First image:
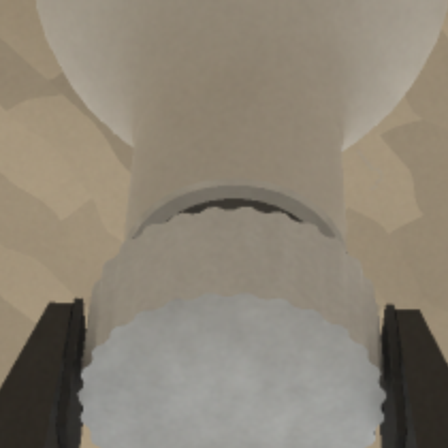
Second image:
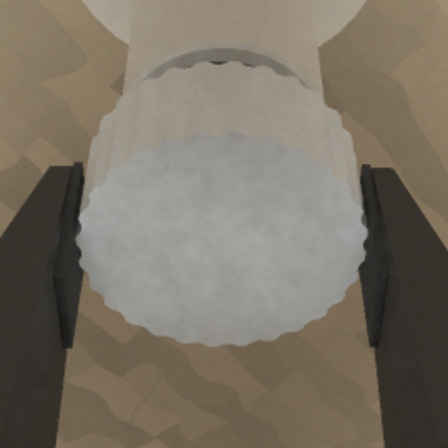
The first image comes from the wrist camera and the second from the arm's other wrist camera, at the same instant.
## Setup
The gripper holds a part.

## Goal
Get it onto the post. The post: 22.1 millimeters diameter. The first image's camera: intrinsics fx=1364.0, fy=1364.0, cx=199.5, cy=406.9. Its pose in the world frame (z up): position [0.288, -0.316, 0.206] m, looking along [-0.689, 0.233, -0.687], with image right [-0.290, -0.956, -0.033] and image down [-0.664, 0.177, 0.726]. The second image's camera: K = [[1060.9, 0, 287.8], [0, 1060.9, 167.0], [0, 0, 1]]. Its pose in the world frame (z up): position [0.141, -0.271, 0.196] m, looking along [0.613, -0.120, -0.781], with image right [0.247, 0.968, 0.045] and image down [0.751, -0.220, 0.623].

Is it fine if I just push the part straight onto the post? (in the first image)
Yes. It's lined up and straight, so guide it straight on.

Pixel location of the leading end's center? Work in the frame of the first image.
(233, 321)

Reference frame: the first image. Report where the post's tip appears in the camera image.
(234, 273)

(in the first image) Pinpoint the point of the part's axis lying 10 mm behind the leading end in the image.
(231, 398)

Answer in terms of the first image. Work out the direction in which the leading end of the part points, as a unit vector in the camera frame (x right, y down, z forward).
[0.03, -0.73, 0.69]

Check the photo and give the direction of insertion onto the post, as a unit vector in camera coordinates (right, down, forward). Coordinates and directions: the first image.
[0.03, -0.73, 0.69]

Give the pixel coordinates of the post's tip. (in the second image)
(223, 133)

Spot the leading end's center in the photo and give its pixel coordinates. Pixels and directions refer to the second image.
(223, 173)

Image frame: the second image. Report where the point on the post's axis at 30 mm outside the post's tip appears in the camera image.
(222, 346)

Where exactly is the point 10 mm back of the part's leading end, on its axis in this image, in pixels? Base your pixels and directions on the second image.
(223, 240)

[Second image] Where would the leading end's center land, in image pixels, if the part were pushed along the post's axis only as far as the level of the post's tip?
(223, 133)

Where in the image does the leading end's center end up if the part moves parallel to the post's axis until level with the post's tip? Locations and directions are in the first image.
(234, 273)
